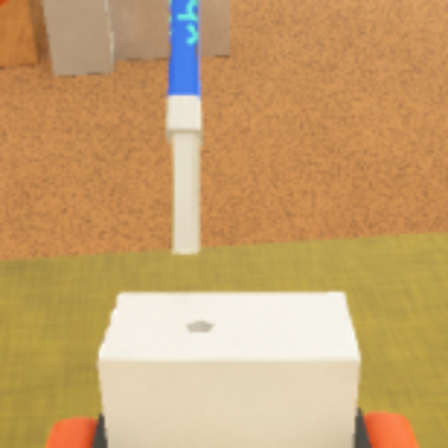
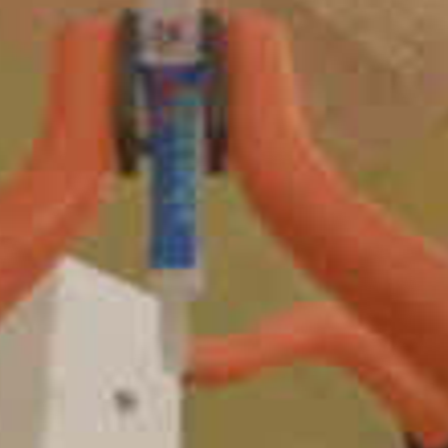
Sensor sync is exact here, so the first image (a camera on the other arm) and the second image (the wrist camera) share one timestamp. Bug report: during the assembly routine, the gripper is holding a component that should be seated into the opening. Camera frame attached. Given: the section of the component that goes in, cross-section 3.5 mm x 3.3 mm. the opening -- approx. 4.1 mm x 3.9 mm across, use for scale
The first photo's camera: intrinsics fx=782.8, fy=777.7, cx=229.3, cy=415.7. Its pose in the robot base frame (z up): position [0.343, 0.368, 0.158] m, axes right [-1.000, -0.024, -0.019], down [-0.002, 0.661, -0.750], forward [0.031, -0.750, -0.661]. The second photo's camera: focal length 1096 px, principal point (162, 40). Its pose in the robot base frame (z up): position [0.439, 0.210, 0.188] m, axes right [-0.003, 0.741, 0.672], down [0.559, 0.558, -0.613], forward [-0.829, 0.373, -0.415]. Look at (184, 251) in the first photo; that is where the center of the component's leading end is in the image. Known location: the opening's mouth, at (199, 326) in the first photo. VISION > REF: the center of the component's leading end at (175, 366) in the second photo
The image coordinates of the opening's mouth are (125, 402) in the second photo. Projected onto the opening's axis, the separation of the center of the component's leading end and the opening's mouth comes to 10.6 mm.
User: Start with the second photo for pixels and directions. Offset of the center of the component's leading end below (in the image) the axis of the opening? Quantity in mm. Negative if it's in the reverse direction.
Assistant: 1.1
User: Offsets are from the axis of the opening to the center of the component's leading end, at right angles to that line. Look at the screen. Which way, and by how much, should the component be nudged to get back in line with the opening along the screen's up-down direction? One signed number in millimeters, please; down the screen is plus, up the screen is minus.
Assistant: -1.1 mm
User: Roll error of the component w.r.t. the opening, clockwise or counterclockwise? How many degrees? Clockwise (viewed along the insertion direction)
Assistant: Unclear from this view: somewhere between 10 degrees clockwise and 24 degrees counterclockwise. A closer look or another angle would help.
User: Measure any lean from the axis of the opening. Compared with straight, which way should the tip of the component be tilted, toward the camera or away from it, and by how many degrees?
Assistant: Toward the camera, 21°
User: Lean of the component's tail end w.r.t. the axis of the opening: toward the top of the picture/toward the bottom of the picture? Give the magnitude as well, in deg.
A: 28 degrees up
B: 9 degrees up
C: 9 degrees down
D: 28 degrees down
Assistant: A
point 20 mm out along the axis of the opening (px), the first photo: (193, 174)
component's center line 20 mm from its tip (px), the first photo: (184, 92)
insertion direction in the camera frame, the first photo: [0.02, 0.84, 0.54]
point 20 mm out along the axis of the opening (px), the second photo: (218, 311)
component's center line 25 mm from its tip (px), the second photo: (172, 212)
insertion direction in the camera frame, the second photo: [-0.56, 0.69, 0.47]
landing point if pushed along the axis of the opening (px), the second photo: (127, 413)
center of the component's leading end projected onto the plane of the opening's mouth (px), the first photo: (188, 327)
